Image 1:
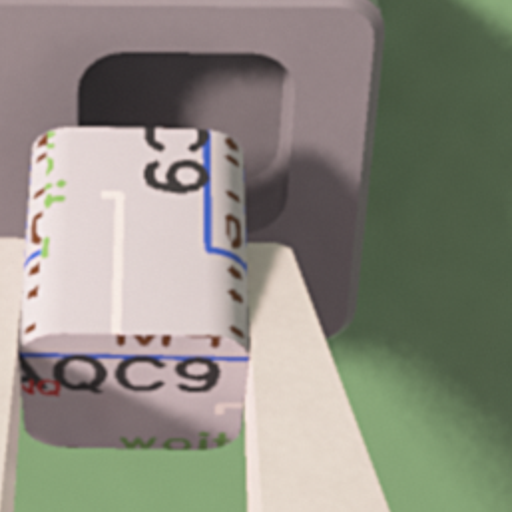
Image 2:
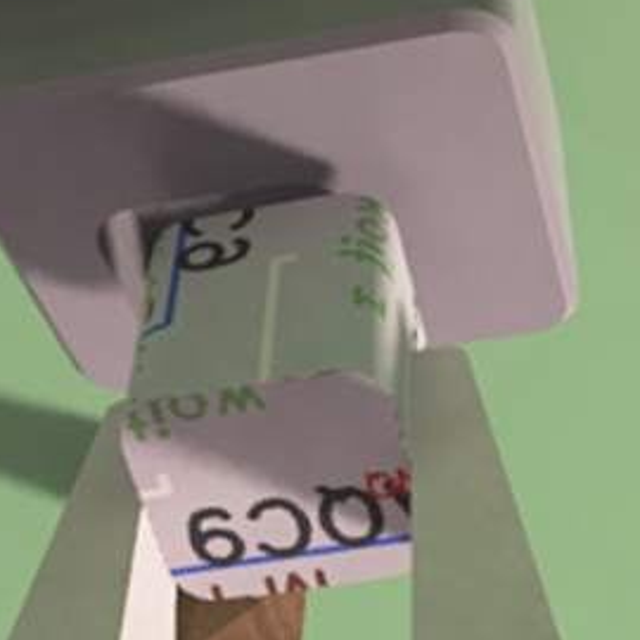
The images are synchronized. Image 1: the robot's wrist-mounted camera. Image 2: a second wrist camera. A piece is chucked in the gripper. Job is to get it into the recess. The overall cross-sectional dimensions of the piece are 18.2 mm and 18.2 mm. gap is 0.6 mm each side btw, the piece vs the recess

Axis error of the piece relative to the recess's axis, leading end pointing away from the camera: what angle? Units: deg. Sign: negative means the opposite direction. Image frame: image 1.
-19
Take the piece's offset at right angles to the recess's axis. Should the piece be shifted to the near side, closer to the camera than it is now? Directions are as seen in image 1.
Yes
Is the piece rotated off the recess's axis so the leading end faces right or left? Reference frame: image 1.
Right
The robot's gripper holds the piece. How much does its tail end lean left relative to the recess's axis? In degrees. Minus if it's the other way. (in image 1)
2
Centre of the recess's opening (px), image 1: [184, 146]
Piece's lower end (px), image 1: [136, 193]
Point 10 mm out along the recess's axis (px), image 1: [188, 207]
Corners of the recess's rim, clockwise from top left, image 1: [76, 51], [297, 52], [284, 234], [77, 233]
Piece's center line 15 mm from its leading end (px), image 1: [134, 336]
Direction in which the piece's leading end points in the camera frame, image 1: [0.02, -0.78, 0.63]
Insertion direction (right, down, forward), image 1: [-0.01, -0.53, 0.85]
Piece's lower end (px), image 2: [291, 306]
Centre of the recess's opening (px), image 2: [241, 271]
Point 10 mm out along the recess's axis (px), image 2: [241, 381]
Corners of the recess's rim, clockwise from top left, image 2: [80, 217], [336, 175], [391, 322], [158, 357]
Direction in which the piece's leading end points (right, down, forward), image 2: [0.05, -0.57, 0.82]
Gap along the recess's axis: 5 mm
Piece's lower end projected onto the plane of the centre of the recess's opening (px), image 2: [291, 250]
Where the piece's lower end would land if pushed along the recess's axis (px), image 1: [136, 161]
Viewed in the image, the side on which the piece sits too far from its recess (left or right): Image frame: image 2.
Right
